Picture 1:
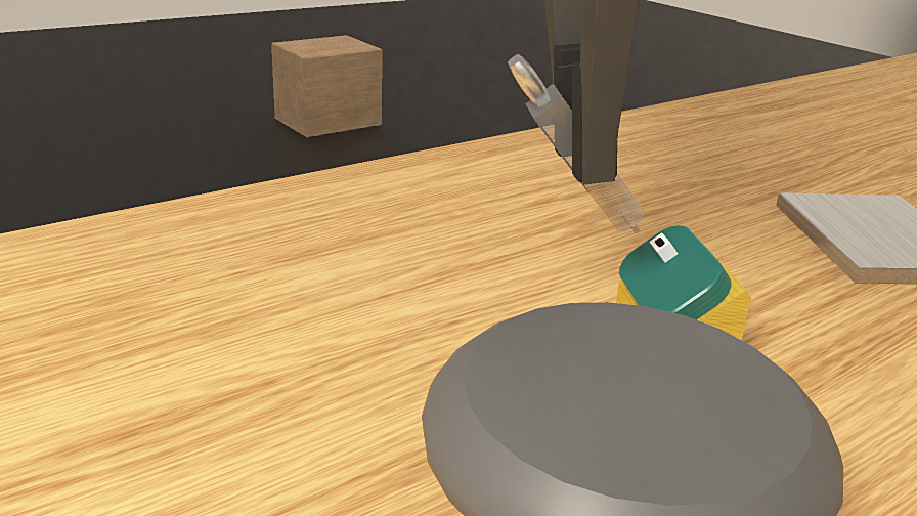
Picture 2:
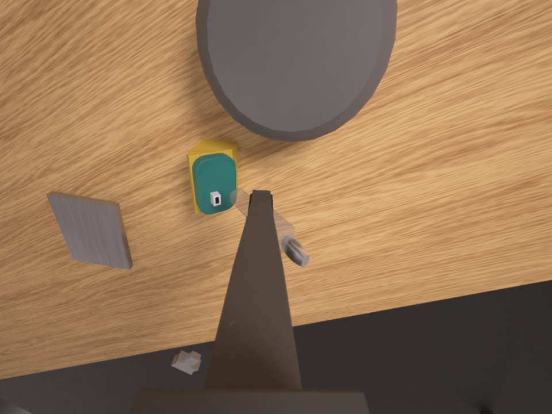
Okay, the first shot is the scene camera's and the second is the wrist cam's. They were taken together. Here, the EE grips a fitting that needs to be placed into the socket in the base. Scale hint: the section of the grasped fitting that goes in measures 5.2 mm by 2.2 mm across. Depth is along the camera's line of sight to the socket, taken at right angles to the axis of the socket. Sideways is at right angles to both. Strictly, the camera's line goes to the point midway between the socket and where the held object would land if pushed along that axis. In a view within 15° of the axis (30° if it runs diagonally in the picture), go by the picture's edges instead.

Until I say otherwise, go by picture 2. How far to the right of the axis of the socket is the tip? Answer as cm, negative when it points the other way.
1.3
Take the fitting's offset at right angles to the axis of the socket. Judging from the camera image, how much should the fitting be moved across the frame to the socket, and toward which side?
13 mm toward the left
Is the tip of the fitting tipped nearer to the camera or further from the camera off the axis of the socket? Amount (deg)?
0.0°
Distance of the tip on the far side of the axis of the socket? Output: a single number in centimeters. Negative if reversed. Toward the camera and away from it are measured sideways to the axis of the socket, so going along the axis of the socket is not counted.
-1.0
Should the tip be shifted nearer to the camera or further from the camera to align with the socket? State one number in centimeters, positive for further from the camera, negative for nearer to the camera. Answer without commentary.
1.0
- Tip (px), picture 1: (636, 229)
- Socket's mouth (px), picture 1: (659, 242)
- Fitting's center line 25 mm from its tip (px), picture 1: (600, 179)
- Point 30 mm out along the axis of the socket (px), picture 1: (620, 187)
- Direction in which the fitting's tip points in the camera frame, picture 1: [0.59, 0.68, 0.44]
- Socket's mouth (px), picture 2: (217, 200)
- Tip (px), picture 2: (234, 192)
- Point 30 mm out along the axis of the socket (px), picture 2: (234, 219)
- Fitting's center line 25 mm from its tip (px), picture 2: (251, 209)
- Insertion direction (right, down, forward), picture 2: [-0.56, -0.48, 0.68]
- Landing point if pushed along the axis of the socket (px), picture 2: (221, 181)
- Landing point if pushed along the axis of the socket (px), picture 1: (664, 268)
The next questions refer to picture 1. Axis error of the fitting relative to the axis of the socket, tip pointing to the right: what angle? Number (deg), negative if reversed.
0.0
